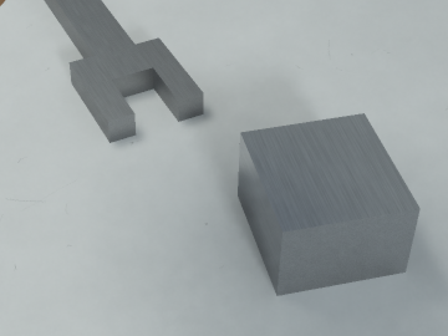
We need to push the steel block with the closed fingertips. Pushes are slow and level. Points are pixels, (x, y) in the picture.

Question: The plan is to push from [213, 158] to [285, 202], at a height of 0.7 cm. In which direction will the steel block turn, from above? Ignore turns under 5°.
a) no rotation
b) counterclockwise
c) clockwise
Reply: b
